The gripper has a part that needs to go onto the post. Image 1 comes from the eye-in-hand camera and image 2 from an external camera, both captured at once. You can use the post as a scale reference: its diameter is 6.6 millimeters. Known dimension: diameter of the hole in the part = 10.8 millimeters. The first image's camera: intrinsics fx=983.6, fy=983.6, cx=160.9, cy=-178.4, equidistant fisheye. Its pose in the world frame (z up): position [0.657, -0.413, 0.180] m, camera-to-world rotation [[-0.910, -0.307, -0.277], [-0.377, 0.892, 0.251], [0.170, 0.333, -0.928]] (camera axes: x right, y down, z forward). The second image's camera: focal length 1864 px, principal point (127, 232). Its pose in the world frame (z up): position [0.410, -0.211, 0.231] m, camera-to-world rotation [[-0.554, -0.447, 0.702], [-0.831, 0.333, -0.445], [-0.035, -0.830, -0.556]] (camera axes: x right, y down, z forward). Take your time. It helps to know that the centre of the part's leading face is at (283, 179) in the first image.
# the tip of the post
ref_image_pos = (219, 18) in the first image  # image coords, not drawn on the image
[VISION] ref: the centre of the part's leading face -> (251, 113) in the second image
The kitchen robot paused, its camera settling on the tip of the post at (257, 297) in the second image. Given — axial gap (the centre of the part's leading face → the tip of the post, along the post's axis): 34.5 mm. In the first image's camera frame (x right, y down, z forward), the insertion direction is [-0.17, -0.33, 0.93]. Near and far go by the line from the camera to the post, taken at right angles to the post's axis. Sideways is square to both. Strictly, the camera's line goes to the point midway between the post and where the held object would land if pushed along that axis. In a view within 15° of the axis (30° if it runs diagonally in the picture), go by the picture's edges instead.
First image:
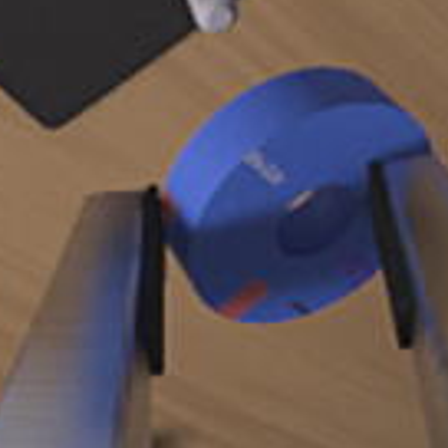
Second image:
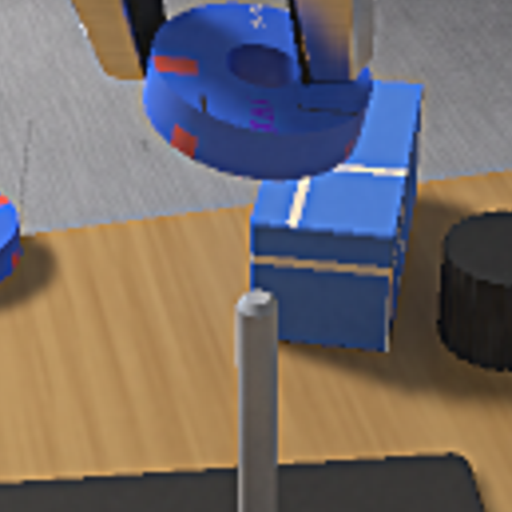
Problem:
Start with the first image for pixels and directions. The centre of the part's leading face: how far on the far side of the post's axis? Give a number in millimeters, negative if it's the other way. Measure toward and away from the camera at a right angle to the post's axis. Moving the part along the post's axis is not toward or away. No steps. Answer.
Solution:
2
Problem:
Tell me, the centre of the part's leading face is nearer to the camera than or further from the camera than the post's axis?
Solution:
Further
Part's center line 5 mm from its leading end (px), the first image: (303, 203)
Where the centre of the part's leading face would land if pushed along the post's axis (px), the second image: (250, 305)
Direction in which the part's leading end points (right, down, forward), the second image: [-0.15, 0.76, 0.63]
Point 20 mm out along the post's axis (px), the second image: (258, 189)
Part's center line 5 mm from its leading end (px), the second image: (257, 85)
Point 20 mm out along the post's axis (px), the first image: (253, 95)
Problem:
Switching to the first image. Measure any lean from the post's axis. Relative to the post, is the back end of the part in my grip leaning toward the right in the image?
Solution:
Yes
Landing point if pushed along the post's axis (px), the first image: (220, 33)
